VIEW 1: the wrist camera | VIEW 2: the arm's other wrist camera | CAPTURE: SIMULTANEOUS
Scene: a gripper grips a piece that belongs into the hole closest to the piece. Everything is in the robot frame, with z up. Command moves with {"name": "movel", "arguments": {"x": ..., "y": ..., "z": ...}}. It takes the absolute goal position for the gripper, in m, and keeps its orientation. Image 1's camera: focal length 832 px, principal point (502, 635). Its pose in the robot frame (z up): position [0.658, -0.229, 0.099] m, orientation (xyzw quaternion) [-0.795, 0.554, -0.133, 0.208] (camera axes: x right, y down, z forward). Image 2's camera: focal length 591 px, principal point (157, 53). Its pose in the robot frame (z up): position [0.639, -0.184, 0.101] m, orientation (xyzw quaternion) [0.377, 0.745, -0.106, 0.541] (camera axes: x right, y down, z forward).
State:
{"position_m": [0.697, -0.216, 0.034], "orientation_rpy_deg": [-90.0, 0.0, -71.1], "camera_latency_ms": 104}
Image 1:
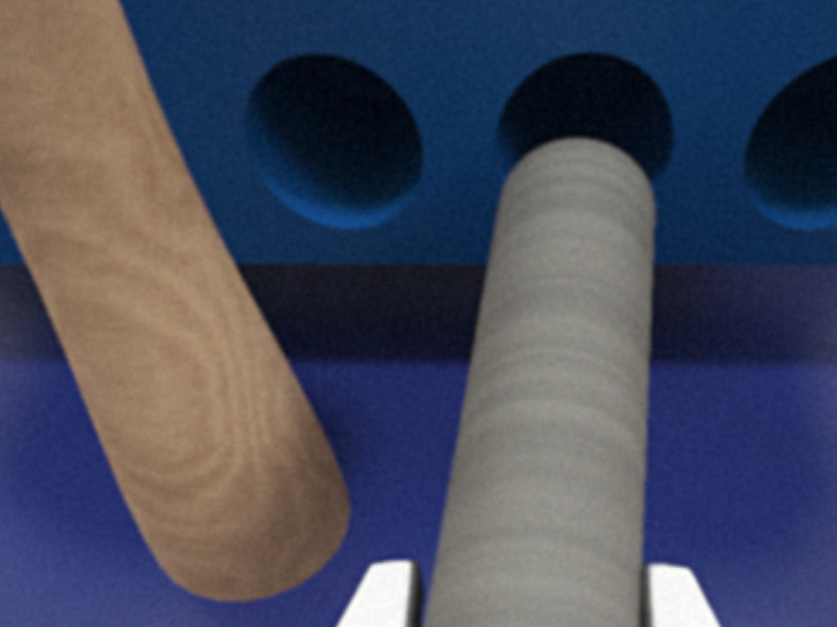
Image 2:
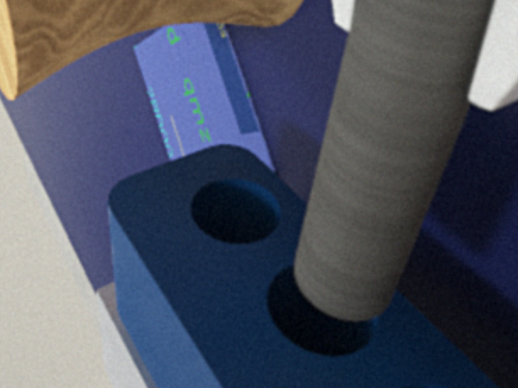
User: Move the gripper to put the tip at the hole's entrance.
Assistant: {"name": "movel", "arguments": {"x": 0.704, "y": -0.214, "z": 0.038}}
